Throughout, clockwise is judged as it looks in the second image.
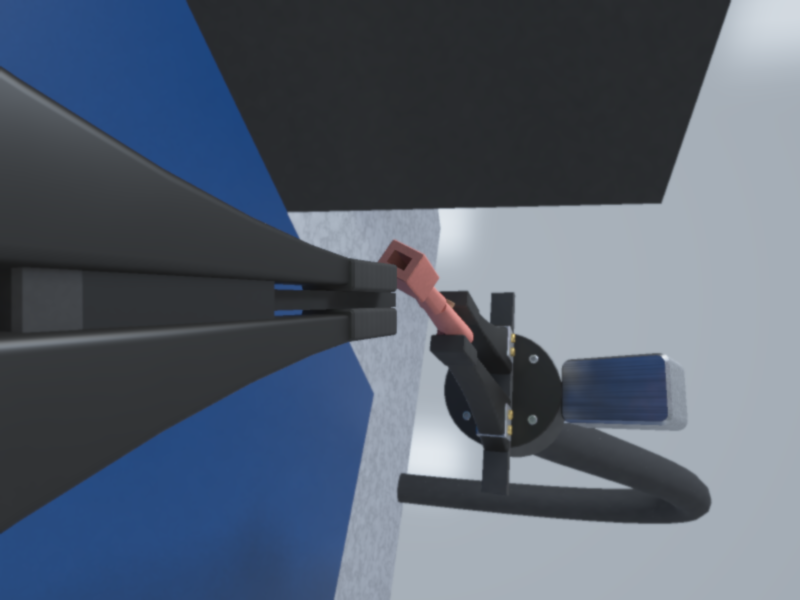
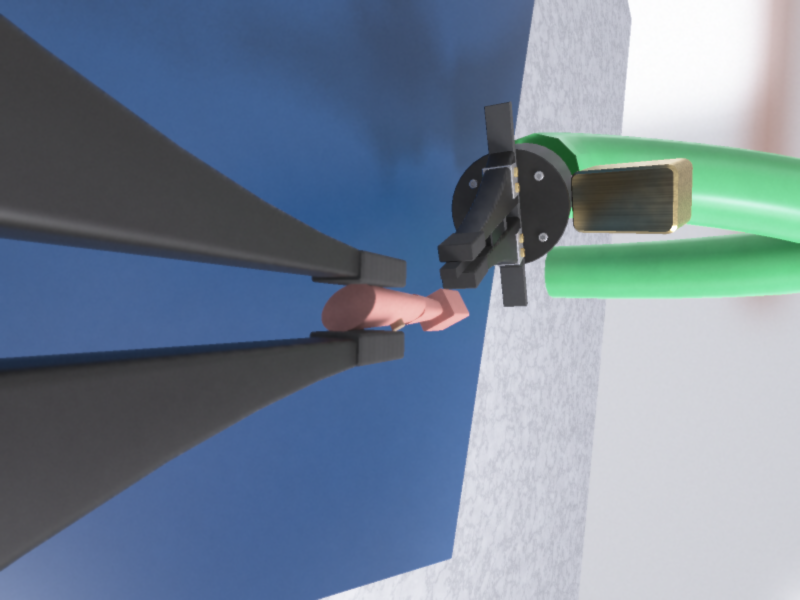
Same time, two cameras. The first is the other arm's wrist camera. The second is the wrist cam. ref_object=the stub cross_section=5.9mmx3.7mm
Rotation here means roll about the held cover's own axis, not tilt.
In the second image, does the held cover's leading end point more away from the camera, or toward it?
away

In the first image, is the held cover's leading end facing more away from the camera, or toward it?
toward

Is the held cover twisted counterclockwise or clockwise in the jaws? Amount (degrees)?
29° counterclockwise
